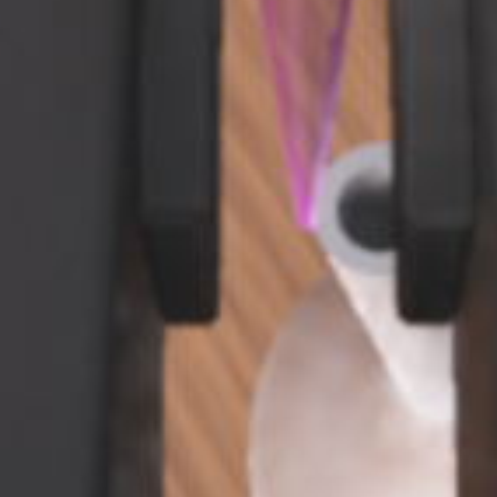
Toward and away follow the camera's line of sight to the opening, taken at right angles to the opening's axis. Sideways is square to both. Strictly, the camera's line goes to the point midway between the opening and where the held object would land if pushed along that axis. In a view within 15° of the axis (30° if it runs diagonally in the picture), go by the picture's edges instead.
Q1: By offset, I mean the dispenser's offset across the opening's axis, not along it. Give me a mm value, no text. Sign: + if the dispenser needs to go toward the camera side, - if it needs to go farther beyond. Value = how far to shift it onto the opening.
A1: -4.4

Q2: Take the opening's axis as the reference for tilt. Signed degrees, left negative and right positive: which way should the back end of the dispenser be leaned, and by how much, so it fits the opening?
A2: -8.3°

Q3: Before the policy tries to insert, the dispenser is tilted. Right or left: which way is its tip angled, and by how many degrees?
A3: Left, 8.3 degrees

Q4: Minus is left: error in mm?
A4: -4.6 mm

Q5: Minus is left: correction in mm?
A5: 4.6 mm

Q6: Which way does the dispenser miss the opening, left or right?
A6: left
